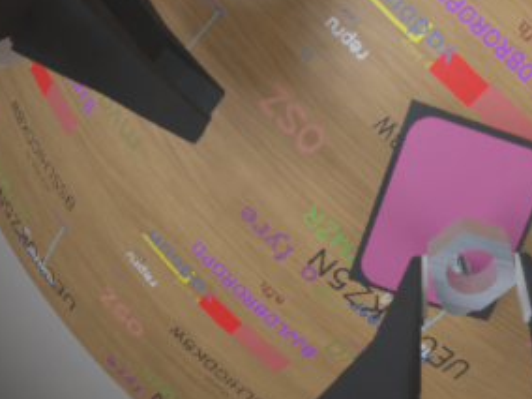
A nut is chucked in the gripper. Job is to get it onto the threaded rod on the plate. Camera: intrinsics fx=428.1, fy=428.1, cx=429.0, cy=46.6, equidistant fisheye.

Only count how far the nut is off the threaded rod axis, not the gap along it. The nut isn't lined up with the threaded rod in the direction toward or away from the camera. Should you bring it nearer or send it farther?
Farther
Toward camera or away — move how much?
36.5 mm away from the camera.
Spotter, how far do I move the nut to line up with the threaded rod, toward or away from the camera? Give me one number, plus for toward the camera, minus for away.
-36.5 mm
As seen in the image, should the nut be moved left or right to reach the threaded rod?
Left
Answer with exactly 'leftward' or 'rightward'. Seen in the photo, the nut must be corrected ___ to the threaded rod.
leftward
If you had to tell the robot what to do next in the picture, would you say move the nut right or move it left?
I'd say move it left.
